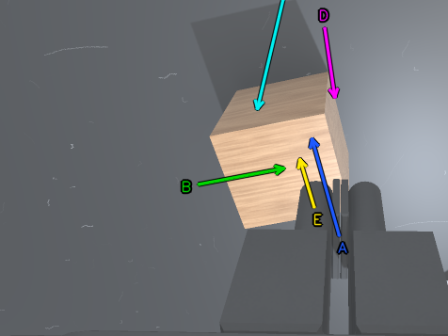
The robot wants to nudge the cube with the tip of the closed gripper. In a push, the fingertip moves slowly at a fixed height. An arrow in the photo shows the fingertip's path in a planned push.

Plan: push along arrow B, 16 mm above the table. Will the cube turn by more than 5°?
Yes.
